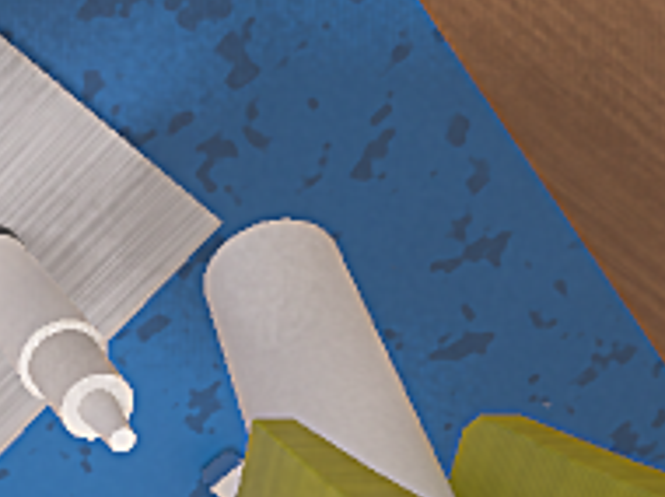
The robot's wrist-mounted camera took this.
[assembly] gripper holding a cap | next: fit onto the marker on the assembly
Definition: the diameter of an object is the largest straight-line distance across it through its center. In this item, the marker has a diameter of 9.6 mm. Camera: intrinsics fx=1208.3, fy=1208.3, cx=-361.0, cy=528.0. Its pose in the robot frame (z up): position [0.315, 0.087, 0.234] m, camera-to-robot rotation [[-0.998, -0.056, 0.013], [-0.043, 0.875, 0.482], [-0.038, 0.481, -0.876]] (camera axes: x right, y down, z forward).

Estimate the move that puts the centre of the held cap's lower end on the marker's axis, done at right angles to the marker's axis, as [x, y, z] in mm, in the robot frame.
[10.0, 21.3, 0.0]
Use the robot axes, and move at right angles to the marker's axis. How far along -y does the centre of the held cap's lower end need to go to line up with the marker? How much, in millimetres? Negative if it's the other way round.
-21.3
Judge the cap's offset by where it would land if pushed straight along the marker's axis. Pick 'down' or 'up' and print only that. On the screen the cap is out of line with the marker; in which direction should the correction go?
down
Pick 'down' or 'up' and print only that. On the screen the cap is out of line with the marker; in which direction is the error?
up
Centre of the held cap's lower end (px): (269, 272)
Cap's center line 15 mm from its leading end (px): (301, 354)
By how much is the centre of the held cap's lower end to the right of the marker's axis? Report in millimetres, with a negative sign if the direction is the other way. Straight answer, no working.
10.9
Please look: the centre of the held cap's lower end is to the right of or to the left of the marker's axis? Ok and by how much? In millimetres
Right, 10.9 mm
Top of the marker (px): (122, 440)
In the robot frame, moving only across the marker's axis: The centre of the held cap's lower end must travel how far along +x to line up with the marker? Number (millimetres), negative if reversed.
10.0
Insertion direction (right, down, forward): [0.04, -0.48, 0.88]
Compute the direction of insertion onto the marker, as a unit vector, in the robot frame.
[0.00, 0.00, -1.00]
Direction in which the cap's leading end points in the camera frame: [0.17, -0.68, 0.71]
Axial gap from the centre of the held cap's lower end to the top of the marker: 2.3 mm
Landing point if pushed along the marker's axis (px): (261, 266)
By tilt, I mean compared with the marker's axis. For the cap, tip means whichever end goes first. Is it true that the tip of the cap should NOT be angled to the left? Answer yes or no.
no
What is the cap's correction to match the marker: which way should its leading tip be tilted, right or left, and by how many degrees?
Left, 8 degrees
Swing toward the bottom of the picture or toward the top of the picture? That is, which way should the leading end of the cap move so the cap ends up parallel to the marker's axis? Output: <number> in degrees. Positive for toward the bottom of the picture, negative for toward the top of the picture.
15
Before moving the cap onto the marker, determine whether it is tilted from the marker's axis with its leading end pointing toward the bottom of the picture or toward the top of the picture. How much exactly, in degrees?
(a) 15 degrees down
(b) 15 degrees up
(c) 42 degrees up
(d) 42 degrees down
b
